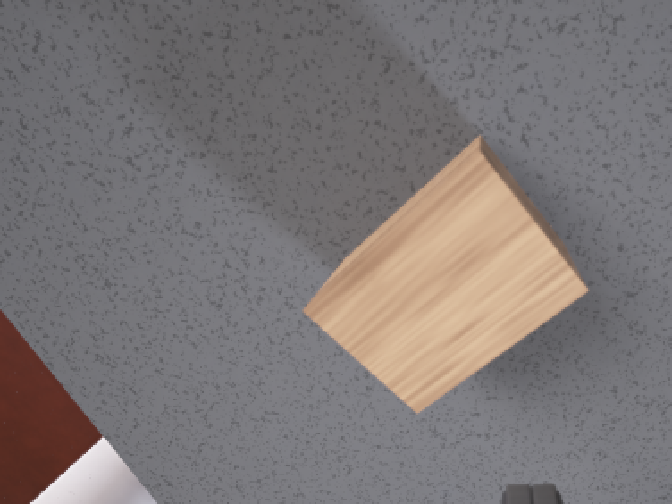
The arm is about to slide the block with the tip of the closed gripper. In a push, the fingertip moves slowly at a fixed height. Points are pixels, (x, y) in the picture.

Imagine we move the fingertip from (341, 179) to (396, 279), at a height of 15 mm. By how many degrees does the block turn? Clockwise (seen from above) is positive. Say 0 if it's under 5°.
-26

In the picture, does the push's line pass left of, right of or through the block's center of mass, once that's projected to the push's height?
Left of it

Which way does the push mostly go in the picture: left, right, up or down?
down
